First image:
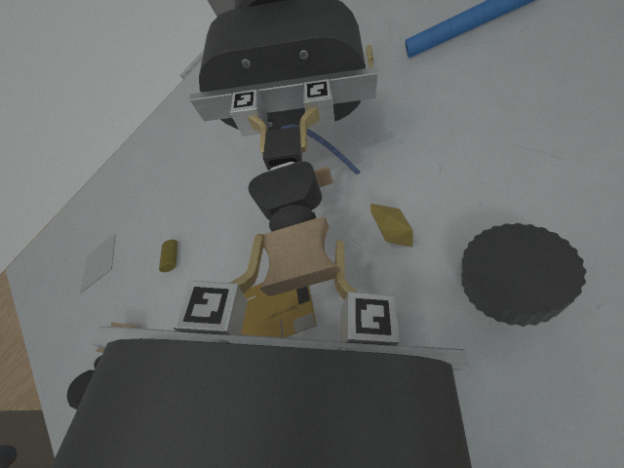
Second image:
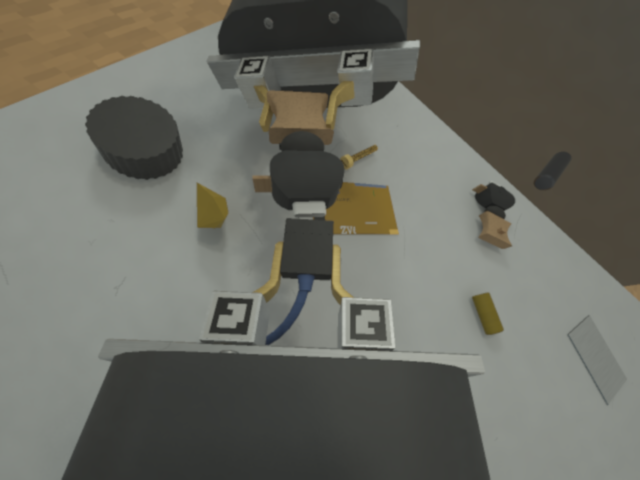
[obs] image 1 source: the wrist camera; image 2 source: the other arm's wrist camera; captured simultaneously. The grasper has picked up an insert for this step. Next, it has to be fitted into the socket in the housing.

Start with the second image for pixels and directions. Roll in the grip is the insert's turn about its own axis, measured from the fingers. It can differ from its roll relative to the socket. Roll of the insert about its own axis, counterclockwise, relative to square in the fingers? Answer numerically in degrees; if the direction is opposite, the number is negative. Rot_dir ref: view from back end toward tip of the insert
17
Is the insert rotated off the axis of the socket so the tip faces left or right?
right
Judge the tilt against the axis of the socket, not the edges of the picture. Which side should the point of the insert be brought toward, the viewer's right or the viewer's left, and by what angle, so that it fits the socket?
The viewer's left, 9°
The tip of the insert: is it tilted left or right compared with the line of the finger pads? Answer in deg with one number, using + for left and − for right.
-14
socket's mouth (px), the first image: (282, 162)
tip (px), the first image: (282, 167)
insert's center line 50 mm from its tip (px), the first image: (295, 241)
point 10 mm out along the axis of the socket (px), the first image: (281, 175)
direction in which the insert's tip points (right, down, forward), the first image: [-0.19, -0.82, 0.54]
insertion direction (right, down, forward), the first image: [-0.03, -0.85, 0.53]
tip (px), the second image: (310, 215)
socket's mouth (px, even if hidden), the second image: (310, 224)
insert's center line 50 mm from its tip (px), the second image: (300, 129)
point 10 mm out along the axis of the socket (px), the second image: (311, 204)
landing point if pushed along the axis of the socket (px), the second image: (309, 223)
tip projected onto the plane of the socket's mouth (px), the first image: (283, 162)
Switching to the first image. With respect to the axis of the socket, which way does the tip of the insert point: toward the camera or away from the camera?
away
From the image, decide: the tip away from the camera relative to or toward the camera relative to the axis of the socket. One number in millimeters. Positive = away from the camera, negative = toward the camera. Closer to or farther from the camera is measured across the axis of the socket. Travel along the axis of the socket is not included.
-0.3
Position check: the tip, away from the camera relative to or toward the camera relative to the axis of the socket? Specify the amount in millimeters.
toward, 0.3 mm
